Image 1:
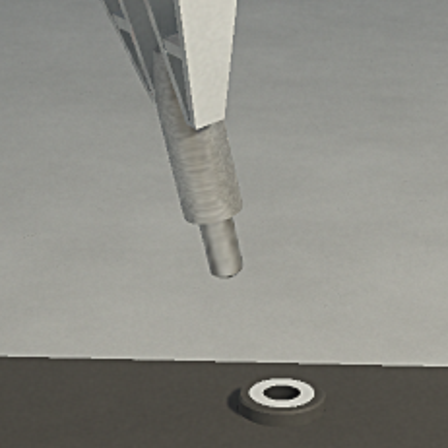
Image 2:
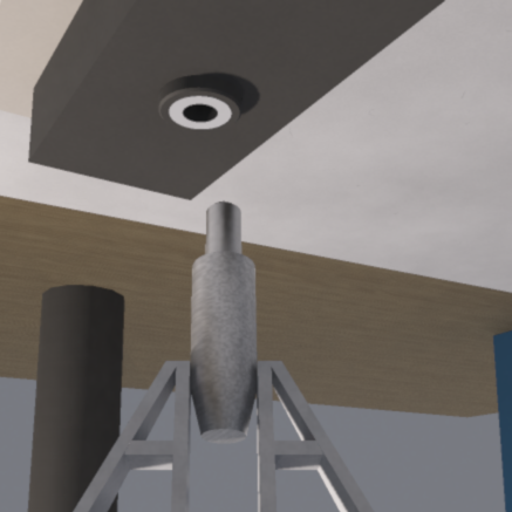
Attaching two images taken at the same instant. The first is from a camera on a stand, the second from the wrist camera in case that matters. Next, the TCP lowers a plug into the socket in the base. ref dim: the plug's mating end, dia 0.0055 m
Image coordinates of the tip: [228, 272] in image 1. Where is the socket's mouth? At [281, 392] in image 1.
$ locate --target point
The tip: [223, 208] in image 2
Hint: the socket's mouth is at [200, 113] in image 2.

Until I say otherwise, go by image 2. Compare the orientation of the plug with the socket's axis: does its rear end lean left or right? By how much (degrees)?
0.2 deg right
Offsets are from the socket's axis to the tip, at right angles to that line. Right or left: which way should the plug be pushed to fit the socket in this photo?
It should be pushed to the left.
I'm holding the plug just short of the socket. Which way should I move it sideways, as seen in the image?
Left.
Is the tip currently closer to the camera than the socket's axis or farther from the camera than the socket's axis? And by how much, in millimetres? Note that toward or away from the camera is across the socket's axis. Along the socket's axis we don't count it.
8 mm closer
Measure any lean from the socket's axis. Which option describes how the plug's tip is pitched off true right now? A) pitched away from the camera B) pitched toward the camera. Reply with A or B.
A
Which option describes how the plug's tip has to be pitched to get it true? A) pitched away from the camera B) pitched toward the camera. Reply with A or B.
B
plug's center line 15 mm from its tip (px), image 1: [207, 187]
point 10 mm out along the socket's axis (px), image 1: [282, 337]
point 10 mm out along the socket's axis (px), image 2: [199, 166]
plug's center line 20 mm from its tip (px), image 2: [223, 321]
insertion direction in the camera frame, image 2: [0.01, -0.98, 0.22]
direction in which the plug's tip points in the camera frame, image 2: [0.00, -0.91, 0.42]
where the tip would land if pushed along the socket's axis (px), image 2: [224, 88]
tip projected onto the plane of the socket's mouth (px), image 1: [229, 391]
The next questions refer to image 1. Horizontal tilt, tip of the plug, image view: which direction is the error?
Right
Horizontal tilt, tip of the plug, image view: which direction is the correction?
Left
